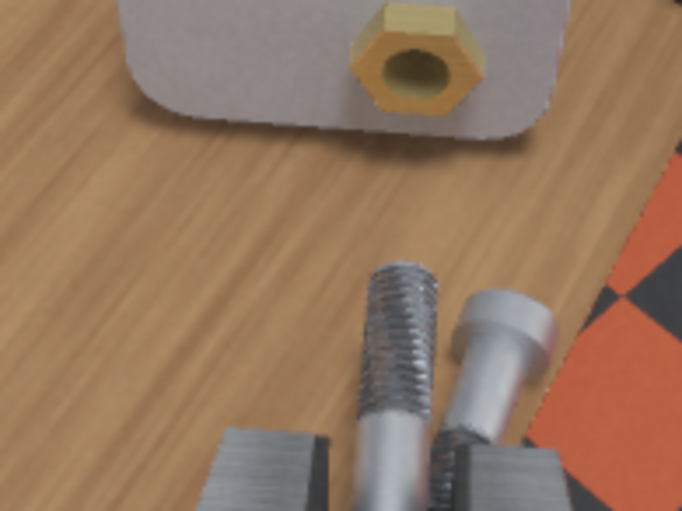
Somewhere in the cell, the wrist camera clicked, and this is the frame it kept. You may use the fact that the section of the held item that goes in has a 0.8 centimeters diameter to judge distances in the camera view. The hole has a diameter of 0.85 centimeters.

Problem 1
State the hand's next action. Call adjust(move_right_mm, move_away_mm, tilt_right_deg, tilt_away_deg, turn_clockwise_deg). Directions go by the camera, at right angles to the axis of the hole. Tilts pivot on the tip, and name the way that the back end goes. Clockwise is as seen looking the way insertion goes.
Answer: adjust(-0.1, -0.1, 0, 0, 0)
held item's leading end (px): (403, 280)
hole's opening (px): (416, 75)
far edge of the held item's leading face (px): (402, 300)
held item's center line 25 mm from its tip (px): (390, 480)
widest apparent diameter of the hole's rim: 69 px
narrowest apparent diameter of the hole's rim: 50 px
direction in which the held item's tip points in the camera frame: [0.03, -0.86, 0.51]
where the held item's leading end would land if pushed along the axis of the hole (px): (417, 75)
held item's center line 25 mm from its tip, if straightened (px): (389, 480)
